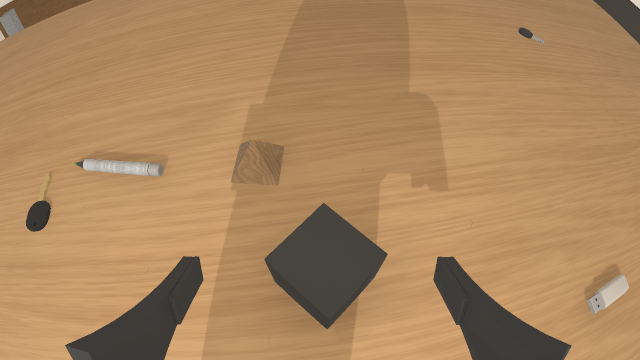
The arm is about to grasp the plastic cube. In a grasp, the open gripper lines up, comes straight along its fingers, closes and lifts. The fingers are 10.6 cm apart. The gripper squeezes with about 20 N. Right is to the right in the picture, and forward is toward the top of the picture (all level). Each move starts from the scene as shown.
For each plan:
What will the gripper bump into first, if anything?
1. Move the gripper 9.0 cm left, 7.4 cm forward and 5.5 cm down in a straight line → The plastic cube
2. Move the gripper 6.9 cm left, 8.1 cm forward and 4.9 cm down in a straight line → The plastic cube
